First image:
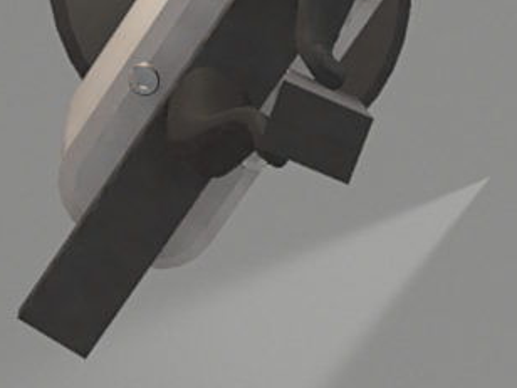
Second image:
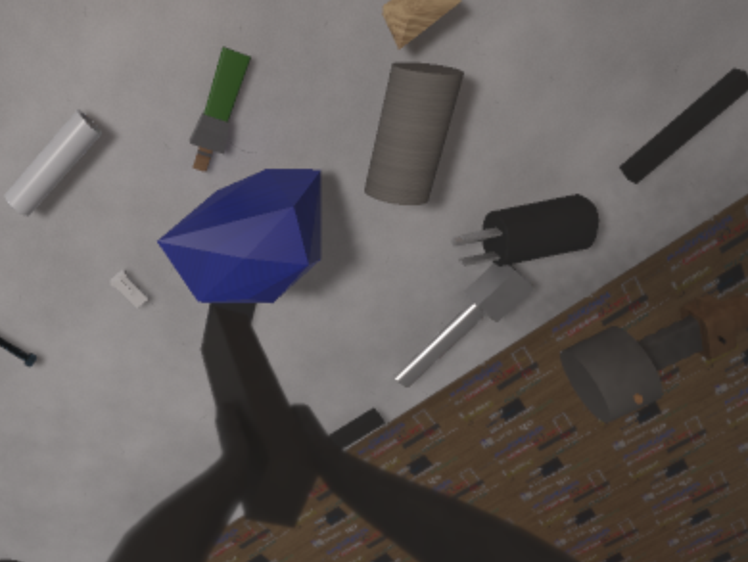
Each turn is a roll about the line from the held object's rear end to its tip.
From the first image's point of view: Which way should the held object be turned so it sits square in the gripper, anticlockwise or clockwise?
clockwise
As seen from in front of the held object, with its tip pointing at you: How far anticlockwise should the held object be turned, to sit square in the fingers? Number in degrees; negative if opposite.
-14
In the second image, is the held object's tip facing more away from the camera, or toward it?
away
